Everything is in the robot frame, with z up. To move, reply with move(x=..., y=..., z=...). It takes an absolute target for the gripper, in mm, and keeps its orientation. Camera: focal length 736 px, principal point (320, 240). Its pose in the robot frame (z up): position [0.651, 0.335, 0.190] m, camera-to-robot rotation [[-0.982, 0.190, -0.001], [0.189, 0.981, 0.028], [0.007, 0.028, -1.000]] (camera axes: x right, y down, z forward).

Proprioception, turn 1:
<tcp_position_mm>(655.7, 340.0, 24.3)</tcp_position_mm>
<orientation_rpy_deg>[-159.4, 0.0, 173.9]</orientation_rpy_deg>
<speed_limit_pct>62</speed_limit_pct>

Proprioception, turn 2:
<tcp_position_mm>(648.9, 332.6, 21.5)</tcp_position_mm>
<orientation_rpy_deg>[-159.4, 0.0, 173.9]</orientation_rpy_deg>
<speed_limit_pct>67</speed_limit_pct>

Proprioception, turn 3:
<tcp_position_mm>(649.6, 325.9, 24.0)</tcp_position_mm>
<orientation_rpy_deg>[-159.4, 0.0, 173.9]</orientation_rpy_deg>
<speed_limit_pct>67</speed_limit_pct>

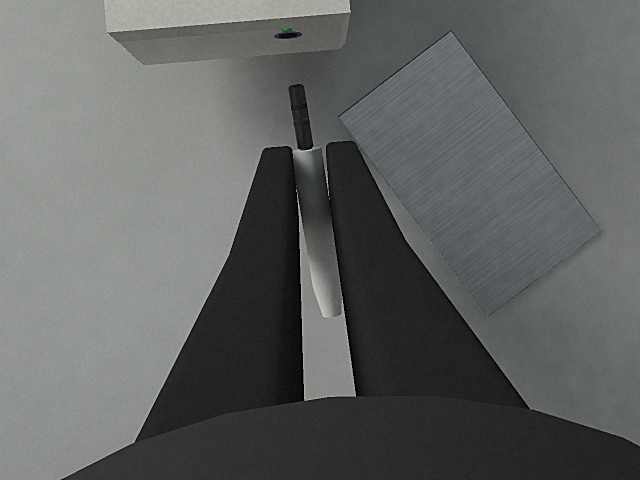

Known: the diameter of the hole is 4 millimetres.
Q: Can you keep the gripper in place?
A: move(x=649.6, y=325.9, z=24.0)

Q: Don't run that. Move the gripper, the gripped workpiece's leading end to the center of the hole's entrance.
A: move(x=649.3, y=316.7, z=29.1)

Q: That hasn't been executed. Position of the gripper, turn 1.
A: (655.7, 340.0, 24.3)
